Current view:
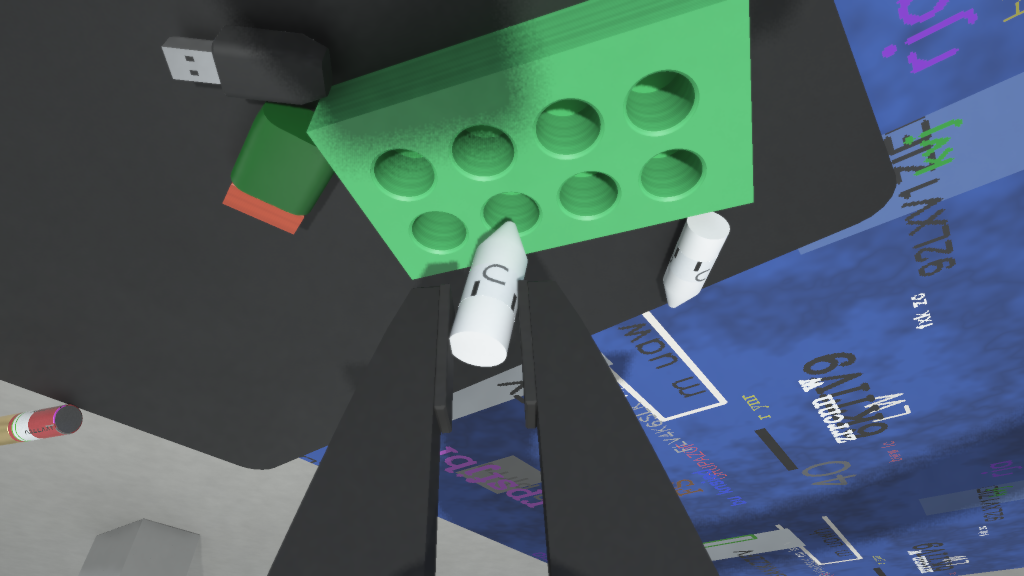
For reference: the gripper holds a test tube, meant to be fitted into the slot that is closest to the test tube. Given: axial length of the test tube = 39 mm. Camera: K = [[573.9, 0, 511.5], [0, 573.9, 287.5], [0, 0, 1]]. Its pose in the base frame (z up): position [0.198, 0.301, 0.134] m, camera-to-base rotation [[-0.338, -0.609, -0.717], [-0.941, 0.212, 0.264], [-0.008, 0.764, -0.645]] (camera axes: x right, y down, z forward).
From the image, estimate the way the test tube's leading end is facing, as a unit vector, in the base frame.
[-0.06, -0.16, -0.99]
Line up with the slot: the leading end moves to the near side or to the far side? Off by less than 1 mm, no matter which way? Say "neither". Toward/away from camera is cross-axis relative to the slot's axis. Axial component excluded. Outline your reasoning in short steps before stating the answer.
Leading end at x=510, y=226, slot at x=511, y=215
Gap along the axis ≈ 7.5 mm
Pushed straight in, it lands at x=510, y=206
Its miss has a component of 9.2 px to the near side
Scale that way ≈ 2.78 px/mm
Offset = 9.2 / 2.78 = 3.3 mm
Answer: far side
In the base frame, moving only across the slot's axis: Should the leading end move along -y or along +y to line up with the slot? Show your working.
Move right ≈ 0.3 mm, along [-0.35, -0.94, 0.00]
Move to the far side ≈ 3.3 mm, along [-0.94, 0.35, 0.00]
y: 0.3 × -0.94 + 3.3 × 0.35 = 0.9 mm
Answer: +y
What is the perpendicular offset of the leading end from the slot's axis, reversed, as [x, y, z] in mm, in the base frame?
[-3.2, 0.9, 0.0]
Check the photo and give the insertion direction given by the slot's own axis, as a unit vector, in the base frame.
[0.00, 0.00, -1.00]
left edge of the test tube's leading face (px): x=503, y=225
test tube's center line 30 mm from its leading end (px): x=485, y=316
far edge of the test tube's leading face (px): x=510, y=230
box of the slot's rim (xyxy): [483, 194, 539, 235]
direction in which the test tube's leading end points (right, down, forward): [0.18, -0.75, 0.64]
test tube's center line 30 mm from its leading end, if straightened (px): x=508, y=318
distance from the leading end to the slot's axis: 3.3 mm
